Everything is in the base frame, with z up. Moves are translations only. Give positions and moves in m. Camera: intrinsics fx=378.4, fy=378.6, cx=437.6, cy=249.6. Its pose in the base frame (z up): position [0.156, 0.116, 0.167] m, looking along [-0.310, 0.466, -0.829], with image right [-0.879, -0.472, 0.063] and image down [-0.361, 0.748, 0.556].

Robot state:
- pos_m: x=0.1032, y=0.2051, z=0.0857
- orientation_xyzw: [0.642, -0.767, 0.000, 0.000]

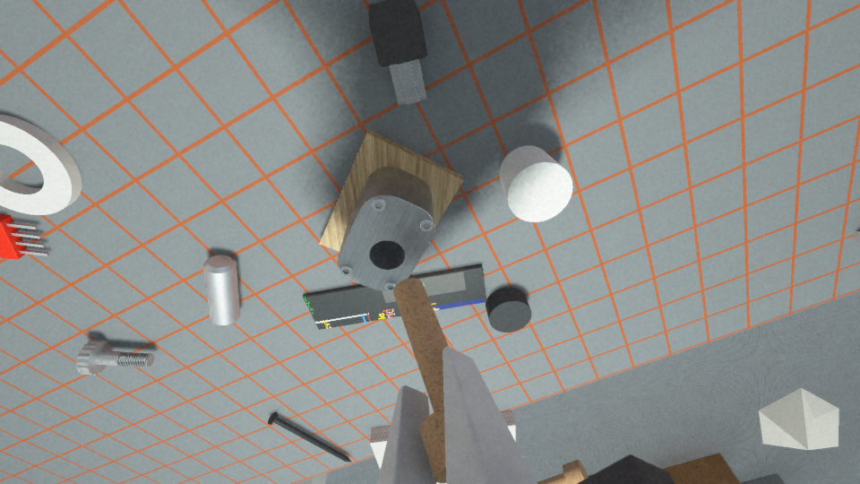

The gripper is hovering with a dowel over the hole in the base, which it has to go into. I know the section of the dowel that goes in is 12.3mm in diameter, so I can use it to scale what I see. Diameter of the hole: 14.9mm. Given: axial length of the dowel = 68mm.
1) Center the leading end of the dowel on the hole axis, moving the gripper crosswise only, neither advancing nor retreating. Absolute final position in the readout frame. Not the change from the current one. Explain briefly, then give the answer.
Now at x=0.1032, y=0.2051, z=0.0857
Move by x=0.0103, y=-0.0018, z=0.0000
x: 0.1032 + 0.0103 = 0.1135
y: 0.2051 - 0.0018 = 0.2033
z: 0.0857 + 0.0000 = 0.0857
Answer: x=0.1135, y=0.2033, z=0.0857
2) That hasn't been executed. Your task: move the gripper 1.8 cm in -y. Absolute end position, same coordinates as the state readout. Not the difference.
x=0.1032, y=0.1871, z=0.0857
